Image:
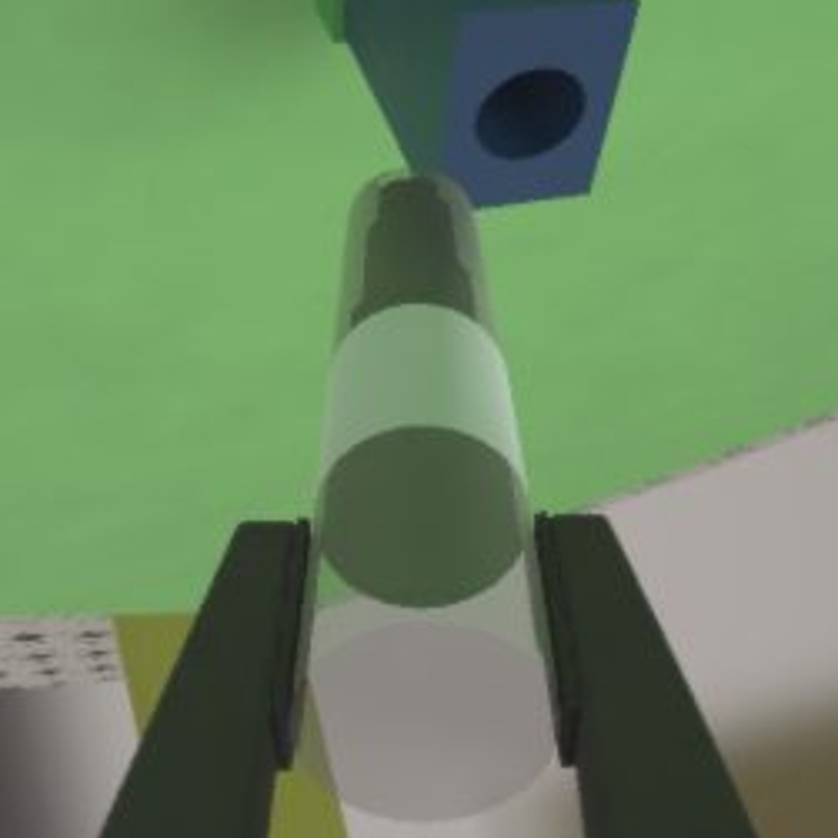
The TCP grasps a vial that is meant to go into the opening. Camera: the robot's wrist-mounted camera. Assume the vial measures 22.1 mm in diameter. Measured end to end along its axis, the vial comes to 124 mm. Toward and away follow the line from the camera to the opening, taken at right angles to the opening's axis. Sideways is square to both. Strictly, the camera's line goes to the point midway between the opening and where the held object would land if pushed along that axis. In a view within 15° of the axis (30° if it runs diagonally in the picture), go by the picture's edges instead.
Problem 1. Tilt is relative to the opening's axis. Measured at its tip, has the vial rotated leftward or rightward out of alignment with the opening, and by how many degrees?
Rightward, 4°
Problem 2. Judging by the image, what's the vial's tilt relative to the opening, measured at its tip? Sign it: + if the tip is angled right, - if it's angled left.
4°
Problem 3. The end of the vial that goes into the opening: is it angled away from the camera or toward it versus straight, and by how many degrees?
Away from the camera, 32°
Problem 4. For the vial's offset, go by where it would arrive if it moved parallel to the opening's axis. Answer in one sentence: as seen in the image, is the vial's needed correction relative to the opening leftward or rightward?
Its needed correction is rightward.
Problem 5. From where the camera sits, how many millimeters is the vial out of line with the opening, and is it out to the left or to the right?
29 mm, to the left
